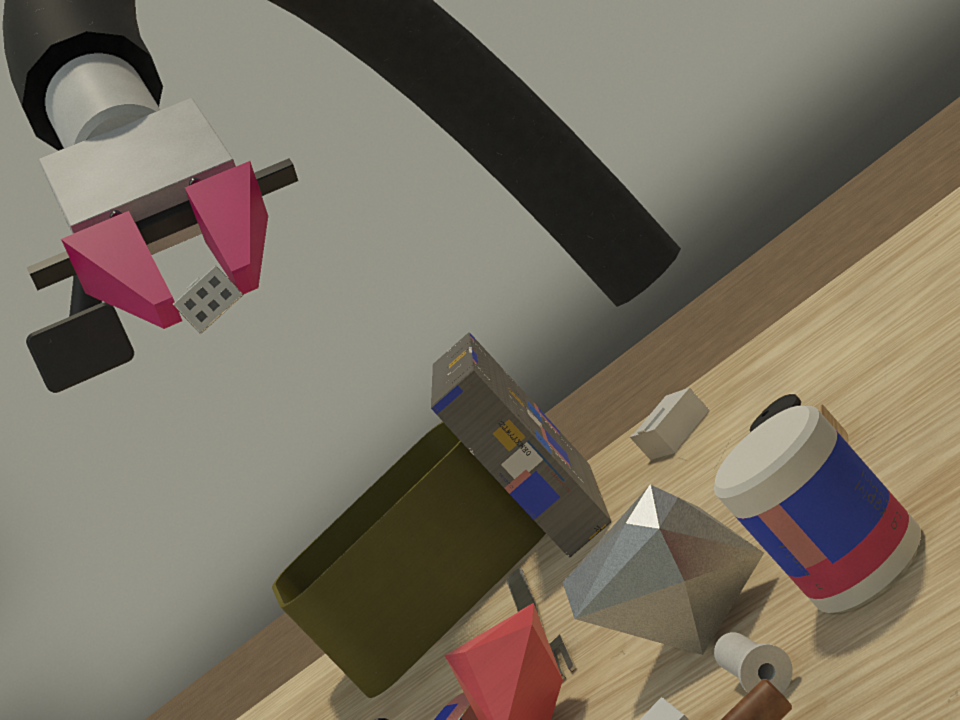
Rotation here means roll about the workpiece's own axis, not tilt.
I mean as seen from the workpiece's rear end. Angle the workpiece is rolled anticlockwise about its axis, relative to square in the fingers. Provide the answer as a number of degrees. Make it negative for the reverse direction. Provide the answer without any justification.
-18.9

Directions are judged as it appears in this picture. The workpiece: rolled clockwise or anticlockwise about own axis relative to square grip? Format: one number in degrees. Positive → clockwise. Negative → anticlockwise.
-18.9

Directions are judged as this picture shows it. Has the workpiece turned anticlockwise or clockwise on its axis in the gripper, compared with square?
anticlockwise
